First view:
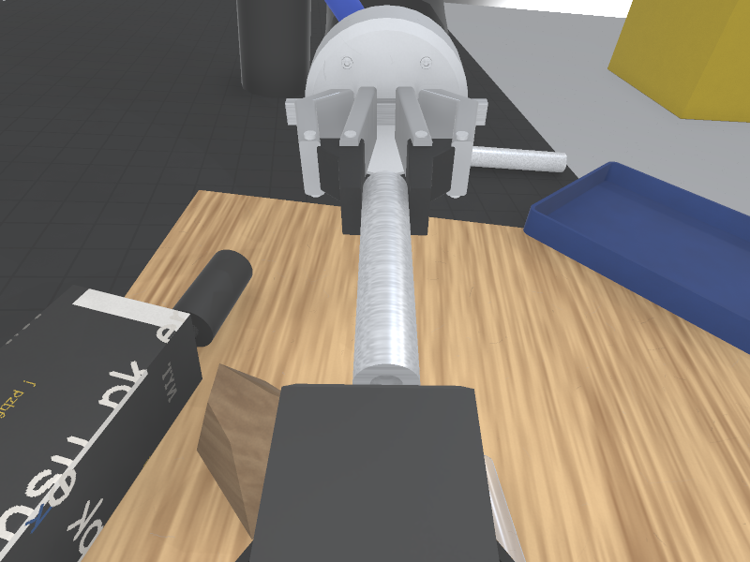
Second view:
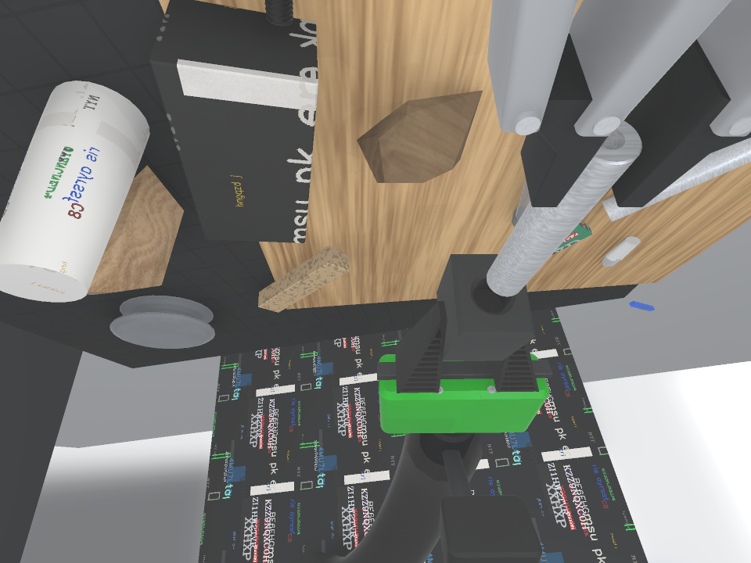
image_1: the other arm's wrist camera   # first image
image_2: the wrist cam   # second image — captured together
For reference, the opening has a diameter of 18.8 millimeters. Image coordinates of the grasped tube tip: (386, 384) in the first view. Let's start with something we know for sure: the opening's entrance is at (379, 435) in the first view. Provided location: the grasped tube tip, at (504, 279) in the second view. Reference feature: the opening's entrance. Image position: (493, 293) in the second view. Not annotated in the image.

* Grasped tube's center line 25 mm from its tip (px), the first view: (385, 309)
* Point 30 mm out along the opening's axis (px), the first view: (380, 331)
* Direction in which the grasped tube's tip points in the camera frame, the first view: [-0.01, 0.69, -0.73]
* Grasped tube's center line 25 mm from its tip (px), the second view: (523, 253)
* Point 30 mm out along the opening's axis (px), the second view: (513, 266)
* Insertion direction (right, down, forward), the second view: [0.00, 0.42, 0.91]
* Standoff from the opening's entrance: 14.1 mm
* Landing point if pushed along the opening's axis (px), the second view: (495, 291)
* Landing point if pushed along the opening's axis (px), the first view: (386, 437)

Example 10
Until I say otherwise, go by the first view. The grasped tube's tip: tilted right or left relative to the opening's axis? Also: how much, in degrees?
1° right

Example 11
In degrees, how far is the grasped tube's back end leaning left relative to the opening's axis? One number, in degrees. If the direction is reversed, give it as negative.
1

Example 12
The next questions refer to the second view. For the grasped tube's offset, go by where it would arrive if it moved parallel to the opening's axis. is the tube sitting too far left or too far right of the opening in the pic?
too far right
